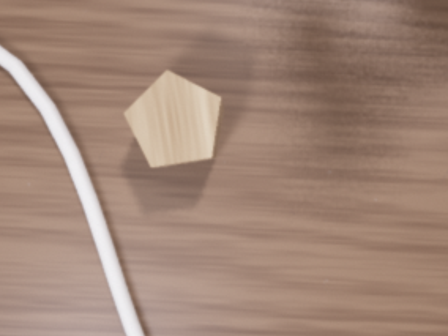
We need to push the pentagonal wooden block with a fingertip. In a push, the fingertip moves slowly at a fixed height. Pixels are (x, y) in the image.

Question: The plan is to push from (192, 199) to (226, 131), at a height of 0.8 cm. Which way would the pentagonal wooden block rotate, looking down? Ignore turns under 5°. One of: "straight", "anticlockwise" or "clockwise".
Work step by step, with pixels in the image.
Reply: In the image, it goes mostly up.
The center of mass is at (180, 124).
The push's line passes right of the center of mass.
Pushing up, right of the center of mass, turns it counterclockwise.
Answer: anticlockwise
